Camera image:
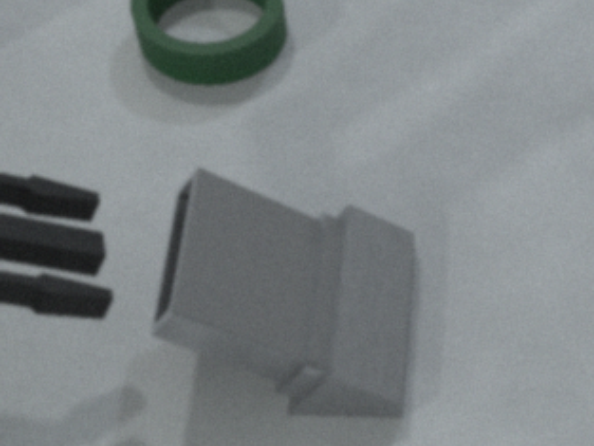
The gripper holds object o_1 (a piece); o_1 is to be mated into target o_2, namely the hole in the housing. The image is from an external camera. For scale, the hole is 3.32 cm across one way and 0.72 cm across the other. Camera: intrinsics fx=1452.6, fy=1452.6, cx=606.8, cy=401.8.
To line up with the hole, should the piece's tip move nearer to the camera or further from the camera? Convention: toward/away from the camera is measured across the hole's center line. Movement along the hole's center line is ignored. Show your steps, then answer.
Tip at [101, 254], hole at [174, 248]
Gap along the axis ≈ 13.4 mm
Pushed straight in, it lands at [167, 280]
Its miss has a component of 5.7 px nearer to the camera
Scale that way ≈ 1.37 px/mm
Offset = 5.7 / 1.37 = 4.2 mm
Answer: Further
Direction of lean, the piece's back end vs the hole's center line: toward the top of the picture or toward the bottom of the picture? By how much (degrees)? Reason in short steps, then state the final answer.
Tip at [101, 254]
10 mm back along its center line: [47, 245]
If it were straight, that would be at [49, 234]
The difference has a component of 10.3 px toward the bottom of the picture
At about 5.37 px/mm, that's 10.3 / 5.37 = 1.9 mm
Its back end leans asin(1.9 / 10) = 11° that way, so its tip points toward the top of the picture
Answer: Down, 11°
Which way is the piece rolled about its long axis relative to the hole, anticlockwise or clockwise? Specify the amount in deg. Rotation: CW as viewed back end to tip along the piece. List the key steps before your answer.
Across its tip, its midline runs from [95, 265] to [106, 244]
Matched to the hole, that would run from [95, 262] to [106, 246]
So it's rolled about 13° anticlockwise
Answer: Anticlockwise, 13°
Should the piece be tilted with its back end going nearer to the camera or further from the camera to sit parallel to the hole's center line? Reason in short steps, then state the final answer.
Tip at [101, 254]
10 mm back along its center line: [47, 245]
If it were straight, that would be at [49, 234]
The difference has a component of 0.8 px nearer to the camera
At about 1.07 px/mm, that's 0.8 / 1.07 = 0.7 mm
Its back end leans asin(0.7 / 10) = 4° that way, so its tip points further from the camera
Answer: Further
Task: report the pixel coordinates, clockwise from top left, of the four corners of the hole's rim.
[193, 175], [169, 308], [153, 325], [178, 193]
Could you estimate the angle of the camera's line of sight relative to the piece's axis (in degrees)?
74°
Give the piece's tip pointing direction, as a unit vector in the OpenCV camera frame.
[0.80, 0.13, 0.59]
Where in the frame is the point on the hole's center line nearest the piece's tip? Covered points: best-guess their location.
[108, 222]
